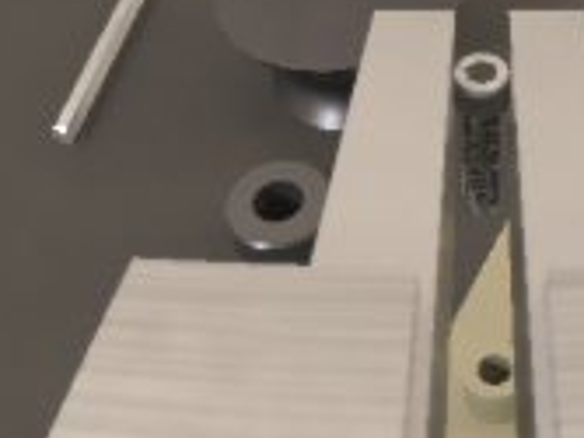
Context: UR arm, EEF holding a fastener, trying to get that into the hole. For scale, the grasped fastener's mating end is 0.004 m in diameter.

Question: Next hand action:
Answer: Swing the fastener's top 3° left, pivoting on its lower end. Move the fastener 3.3 mm towards the camera. Then guide it straight in.

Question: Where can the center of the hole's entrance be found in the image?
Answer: (494, 369)

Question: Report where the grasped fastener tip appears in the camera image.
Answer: (481, 203)

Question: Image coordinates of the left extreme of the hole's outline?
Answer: (476, 371)

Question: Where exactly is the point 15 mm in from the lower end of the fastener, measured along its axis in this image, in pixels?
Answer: (481, 115)

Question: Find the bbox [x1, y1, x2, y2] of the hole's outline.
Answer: [476, 354, 512, 385]

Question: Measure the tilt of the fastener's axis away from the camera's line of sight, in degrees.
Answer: 38

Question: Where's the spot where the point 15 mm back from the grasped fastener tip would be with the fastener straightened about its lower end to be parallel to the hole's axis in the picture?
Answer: (473, 115)

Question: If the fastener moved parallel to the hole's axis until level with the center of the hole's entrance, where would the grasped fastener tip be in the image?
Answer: (494, 349)
